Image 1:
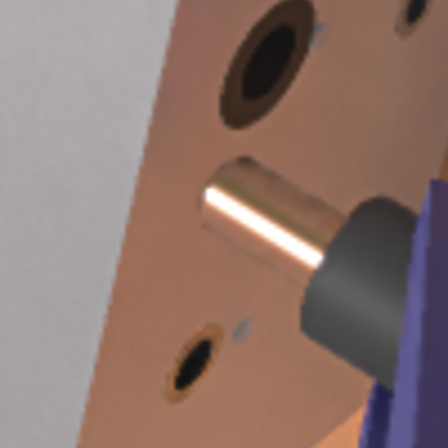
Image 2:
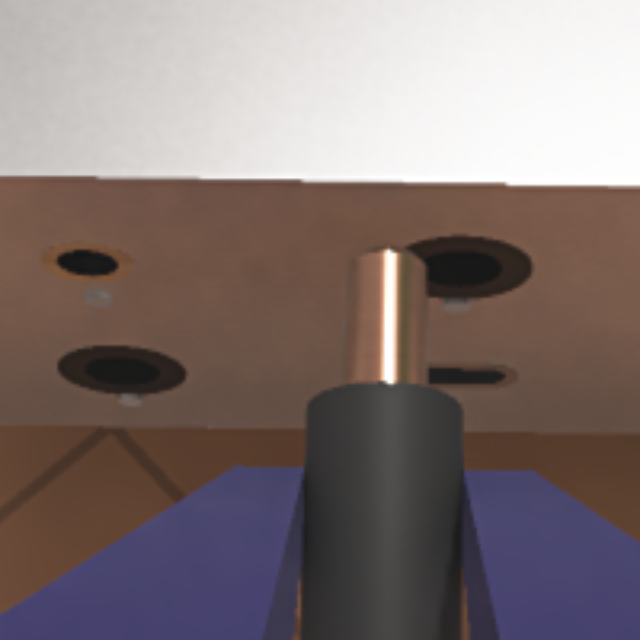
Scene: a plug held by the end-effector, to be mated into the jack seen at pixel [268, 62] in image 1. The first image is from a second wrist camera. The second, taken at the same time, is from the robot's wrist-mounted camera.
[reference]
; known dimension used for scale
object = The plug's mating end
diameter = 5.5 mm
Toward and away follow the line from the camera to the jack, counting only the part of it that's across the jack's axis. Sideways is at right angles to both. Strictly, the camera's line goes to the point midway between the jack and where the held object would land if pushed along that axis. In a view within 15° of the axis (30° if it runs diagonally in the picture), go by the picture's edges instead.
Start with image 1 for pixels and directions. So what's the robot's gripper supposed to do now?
Shift the plug 8.8 mm toward the top of the picture and 2.9 mm to the far side. Then slide it straight in.
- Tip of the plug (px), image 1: (218, 186)
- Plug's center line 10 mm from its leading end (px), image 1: (336, 259)
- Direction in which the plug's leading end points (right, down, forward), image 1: [-0.84, -0.40, 0.38]
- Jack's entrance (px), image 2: (460, 268)
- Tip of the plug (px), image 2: (386, 258)
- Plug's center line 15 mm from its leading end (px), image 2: (383, 468)
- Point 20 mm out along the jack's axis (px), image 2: (459, 534)
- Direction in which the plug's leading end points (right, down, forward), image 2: [0.01, -0.95, 0.30]
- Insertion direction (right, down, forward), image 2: [0.01, -0.95, 0.30]
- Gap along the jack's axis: 3.0 mm
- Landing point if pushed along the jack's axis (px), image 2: (387, 218)
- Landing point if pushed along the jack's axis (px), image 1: (183, 165)

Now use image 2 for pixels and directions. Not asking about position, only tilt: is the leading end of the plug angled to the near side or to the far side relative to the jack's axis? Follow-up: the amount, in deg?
0°

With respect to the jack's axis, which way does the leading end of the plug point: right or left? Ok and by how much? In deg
0°

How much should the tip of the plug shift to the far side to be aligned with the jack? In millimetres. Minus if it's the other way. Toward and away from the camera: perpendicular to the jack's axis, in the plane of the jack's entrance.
7.8

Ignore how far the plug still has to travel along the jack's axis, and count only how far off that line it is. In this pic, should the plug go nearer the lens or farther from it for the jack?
Farther
